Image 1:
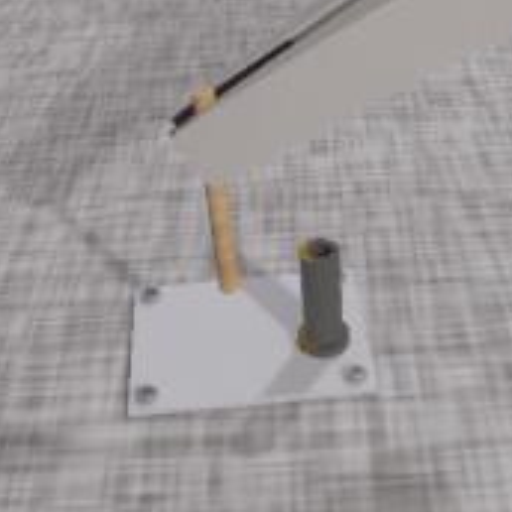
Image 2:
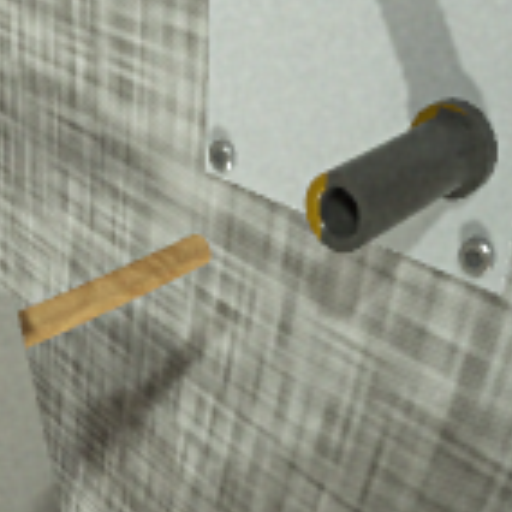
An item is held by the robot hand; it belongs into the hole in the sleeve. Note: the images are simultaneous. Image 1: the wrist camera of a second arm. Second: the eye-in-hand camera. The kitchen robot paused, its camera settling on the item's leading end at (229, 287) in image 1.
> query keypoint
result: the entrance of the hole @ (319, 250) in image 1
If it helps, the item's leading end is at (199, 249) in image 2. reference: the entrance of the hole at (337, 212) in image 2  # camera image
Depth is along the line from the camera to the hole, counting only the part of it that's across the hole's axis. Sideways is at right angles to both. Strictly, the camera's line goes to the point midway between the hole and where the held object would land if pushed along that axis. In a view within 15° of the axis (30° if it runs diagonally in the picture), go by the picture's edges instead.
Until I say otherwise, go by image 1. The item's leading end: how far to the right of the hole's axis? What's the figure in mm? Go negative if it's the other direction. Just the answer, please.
-25.2

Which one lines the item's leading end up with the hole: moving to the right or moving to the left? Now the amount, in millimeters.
Right, 25.2 mm

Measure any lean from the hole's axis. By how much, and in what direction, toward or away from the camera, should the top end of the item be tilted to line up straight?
2° away from the camera

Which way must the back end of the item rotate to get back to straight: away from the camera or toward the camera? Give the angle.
Away from the camera, 2°

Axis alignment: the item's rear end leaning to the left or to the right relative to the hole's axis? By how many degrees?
Left, 1 degree

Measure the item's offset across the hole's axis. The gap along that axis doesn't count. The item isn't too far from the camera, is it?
No, it isn't.

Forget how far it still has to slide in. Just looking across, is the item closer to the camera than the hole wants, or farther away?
closer
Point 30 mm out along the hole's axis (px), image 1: (313, 156)
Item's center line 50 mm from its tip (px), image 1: (207, 124)
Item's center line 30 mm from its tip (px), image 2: (46, 319)
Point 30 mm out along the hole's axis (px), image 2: (179, 290)
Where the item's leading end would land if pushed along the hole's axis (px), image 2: (204, 246)
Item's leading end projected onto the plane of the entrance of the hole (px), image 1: (229, 290)

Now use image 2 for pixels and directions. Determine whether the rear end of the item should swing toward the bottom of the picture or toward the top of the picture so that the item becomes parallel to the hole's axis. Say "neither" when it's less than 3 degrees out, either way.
neither
